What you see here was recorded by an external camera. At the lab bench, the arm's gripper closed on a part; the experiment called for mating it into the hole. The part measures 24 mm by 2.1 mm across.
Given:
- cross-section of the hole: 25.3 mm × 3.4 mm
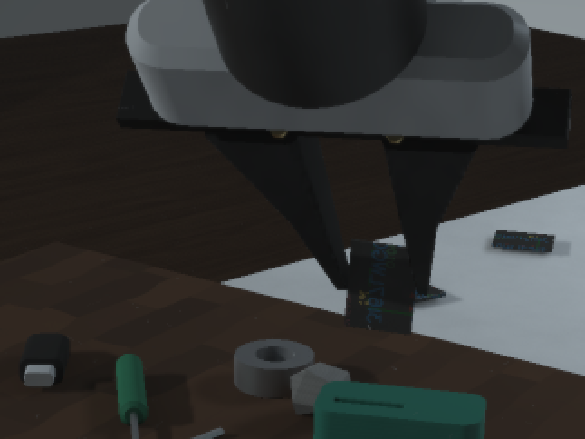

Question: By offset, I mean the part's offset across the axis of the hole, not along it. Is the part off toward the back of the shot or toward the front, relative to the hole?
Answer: Toward the back
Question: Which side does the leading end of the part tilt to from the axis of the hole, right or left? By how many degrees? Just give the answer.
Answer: Left, 3 degrees
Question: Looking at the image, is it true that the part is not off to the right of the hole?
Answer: No
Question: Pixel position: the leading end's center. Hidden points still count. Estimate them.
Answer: (377, 329)
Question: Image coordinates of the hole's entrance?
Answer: (368, 402)
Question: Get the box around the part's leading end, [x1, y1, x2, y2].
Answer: [344, 323, 411, 335]
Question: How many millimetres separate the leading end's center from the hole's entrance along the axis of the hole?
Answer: 26.8 mm
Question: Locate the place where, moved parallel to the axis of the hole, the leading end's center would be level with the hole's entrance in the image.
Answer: (374, 398)
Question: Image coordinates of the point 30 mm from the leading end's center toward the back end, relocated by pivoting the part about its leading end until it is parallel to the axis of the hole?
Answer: (381, 249)
